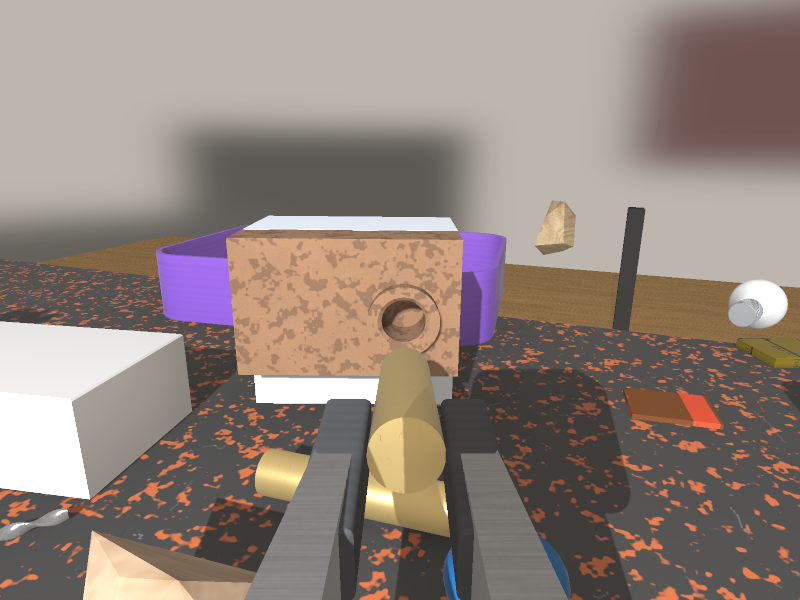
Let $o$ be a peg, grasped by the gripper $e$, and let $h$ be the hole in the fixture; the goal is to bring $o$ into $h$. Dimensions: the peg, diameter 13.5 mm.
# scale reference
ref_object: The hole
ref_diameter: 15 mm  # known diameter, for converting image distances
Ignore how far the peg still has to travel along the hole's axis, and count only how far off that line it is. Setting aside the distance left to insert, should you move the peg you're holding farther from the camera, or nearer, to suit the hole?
Nearer
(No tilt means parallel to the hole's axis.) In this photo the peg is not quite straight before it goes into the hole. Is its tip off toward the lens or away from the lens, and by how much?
Away from the lens, 10°
